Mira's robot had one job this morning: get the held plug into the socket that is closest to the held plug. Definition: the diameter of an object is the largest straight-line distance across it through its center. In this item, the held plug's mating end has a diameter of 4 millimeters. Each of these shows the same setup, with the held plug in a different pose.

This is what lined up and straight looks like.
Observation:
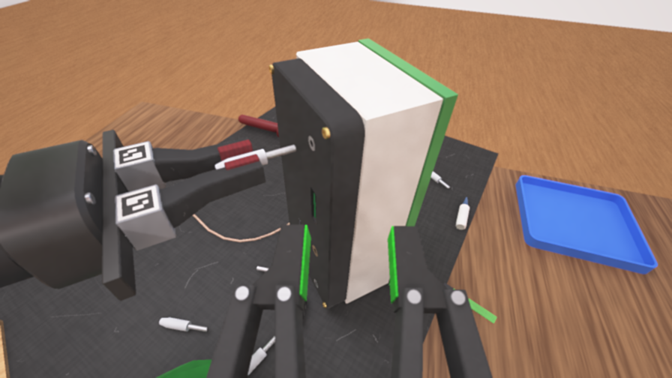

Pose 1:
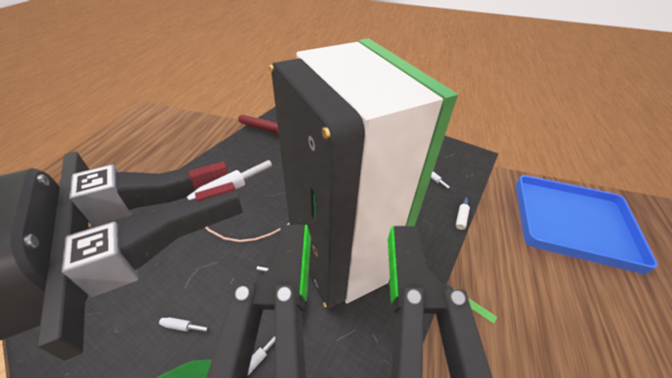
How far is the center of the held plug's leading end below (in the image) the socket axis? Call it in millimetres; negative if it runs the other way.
+4.2
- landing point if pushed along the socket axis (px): (317, 149)

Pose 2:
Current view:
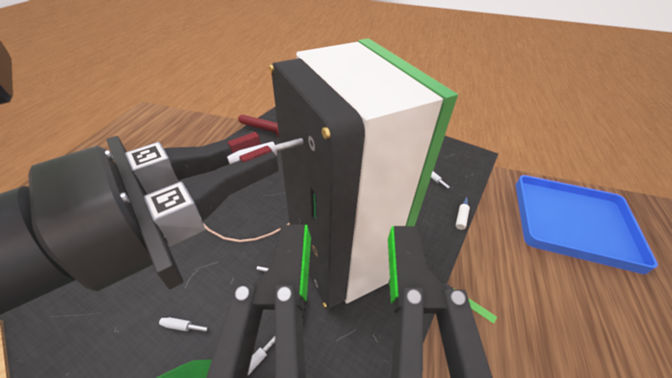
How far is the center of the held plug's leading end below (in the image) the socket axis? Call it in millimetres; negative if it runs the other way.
-2.7
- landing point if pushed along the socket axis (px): (306, 140)

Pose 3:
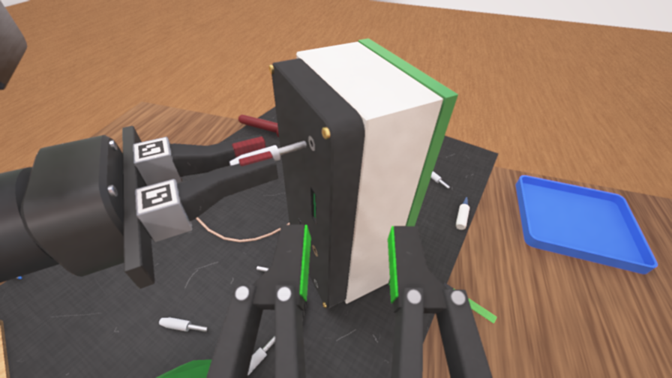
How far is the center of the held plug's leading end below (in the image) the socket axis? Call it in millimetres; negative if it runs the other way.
-0.6
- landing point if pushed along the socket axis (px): (309, 142)

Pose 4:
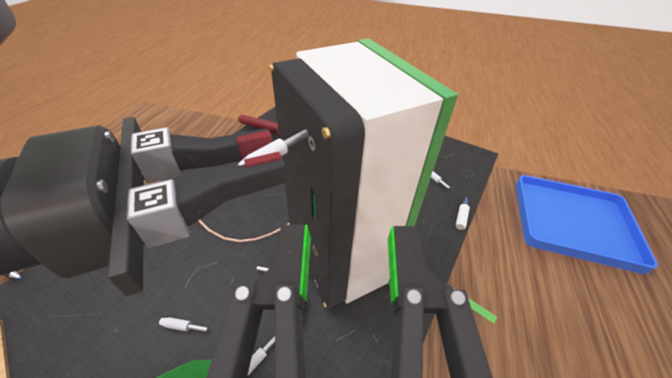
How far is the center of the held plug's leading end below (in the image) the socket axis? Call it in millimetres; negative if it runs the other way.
-6.6
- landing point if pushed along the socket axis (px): (310, 131)

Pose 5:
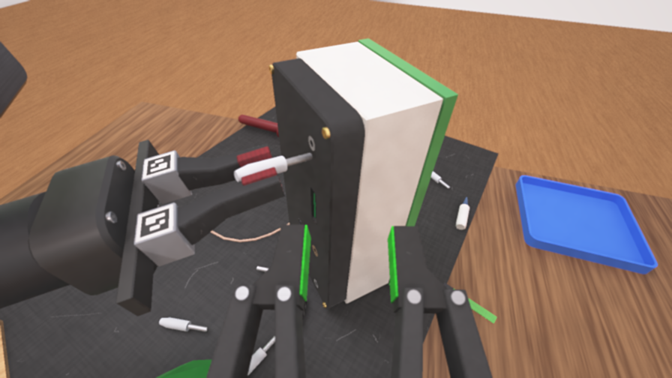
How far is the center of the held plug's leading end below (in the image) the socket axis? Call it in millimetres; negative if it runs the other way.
+6.9
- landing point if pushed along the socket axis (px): (317, 154)
